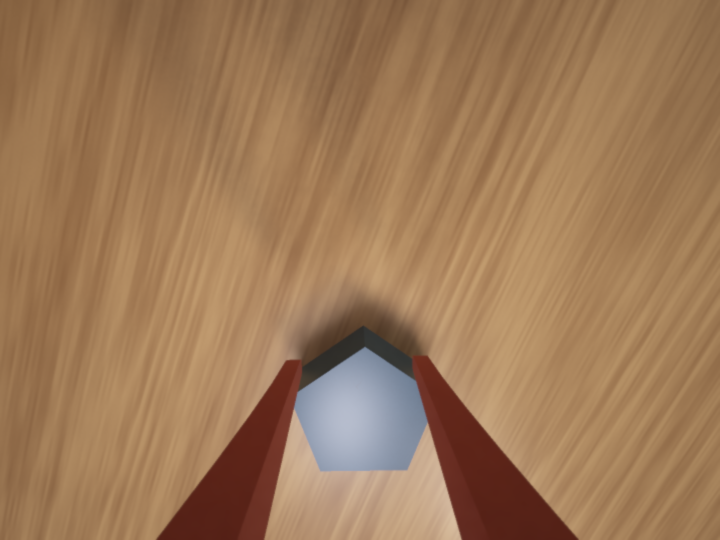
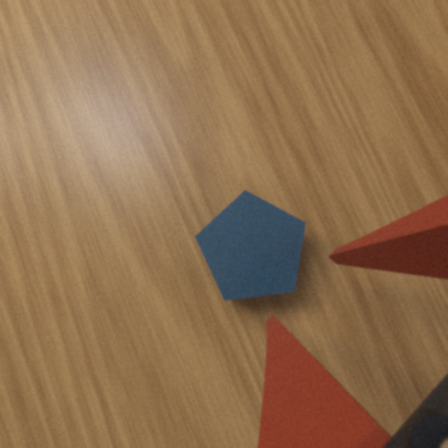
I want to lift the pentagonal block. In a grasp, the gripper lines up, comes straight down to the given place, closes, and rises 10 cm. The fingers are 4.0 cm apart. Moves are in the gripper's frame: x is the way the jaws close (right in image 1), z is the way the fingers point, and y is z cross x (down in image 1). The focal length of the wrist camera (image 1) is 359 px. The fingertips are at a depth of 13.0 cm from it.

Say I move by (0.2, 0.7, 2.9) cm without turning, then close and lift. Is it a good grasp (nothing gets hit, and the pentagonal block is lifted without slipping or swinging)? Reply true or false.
false

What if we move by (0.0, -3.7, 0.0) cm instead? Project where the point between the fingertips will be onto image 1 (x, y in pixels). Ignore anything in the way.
(354, 263)

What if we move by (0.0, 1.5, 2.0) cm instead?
(357, 372)
